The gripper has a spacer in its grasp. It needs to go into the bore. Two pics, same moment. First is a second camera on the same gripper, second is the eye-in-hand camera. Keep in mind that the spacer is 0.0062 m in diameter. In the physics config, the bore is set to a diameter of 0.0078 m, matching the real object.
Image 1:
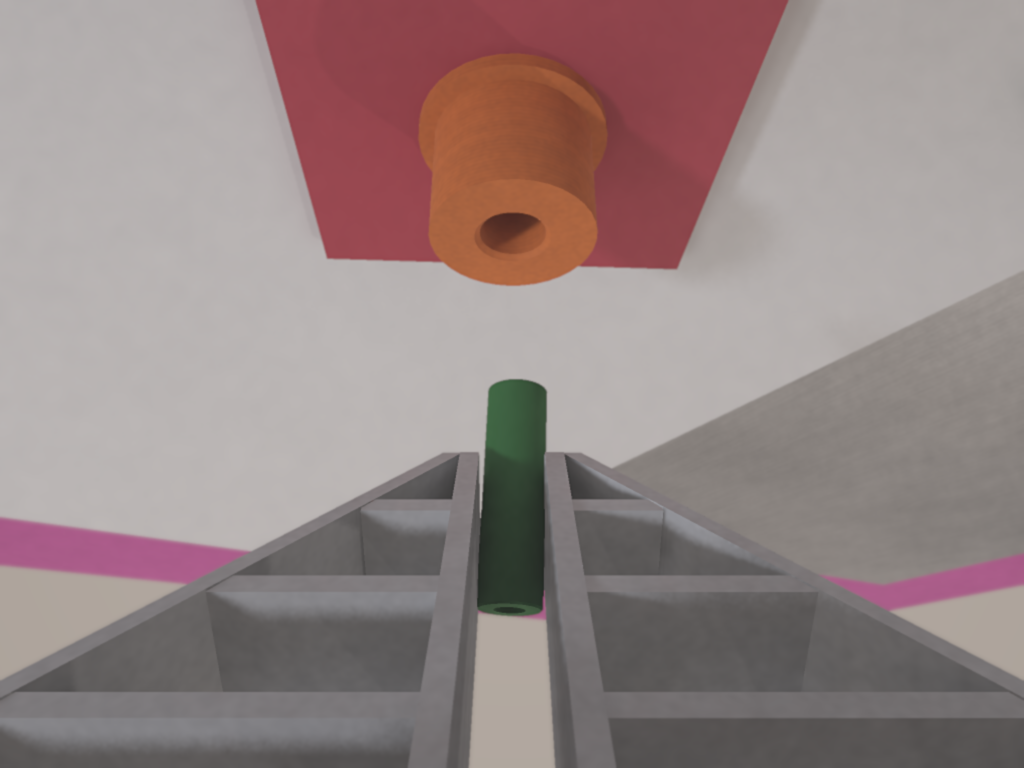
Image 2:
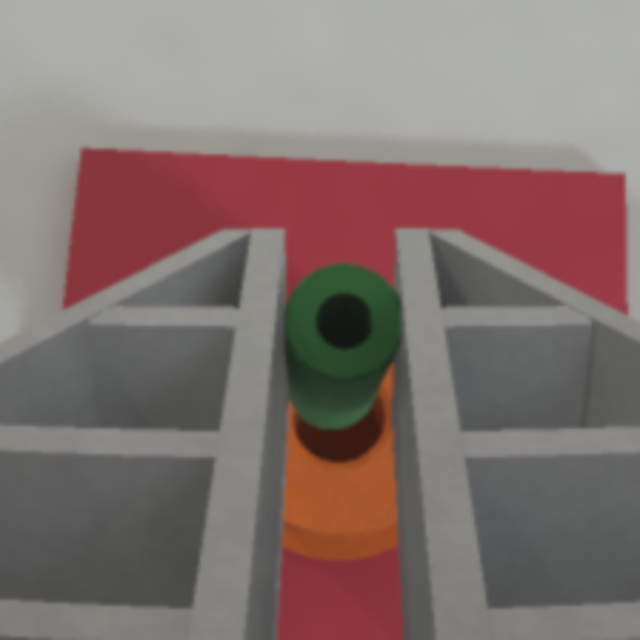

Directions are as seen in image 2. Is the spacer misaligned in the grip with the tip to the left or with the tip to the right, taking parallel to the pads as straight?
left

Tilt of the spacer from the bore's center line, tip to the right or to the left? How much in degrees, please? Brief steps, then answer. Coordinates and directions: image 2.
Tip at [331, 383]
20 mm back along its center line: [342, 328]
If it were straight, that would be at [328, 325]
The difference has a component of 14.2 px to the right
At about 19.17 px/mm, that's 14.2 / 19.17 = 0.7 mm
Its tail end leans asin(0.7 / 20) = 2° that way, so its tip points to the left
Answer: left, 2°

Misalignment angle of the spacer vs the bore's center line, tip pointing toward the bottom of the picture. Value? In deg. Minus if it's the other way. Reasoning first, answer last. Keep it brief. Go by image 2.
Tip at [331, 383]
20 mm back along its center line: [342, 328]
If it were straight, that would be at [328, 325]
The difference has a component of 2.8 px toward the bottom of the picture
At about 18.72 px/mm, that's 2.8 / 18.72 = 0.1 mm
Its tail end leans asin(0.1 / 20) = 0° that way
Answer: 0

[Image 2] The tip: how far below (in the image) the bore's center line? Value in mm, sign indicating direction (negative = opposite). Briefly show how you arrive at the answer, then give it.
Tip at [331, 383], bore at [338, 415]
Gap along the axis ≈ 20.5 mm
Pushed straight in, it lands at [332, 421]
Its miss has a component of 5.2 px toward the bottom of the picture
Scale that way ≈ 11.86 px/mm
Offset = 5.2 / 11.86 = 0.4 mm
Answer: 0.4
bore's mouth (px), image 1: [513, 237]
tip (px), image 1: [517, 392]
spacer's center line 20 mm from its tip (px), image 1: [510, 587]
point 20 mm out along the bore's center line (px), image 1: [513, 390]
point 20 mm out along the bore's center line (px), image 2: [338, 378]
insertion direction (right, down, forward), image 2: [0.00, 0.36, 0.93]
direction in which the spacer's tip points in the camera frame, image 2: [-0.04, 0.35, 0.94]
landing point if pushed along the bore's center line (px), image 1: [517, 235]
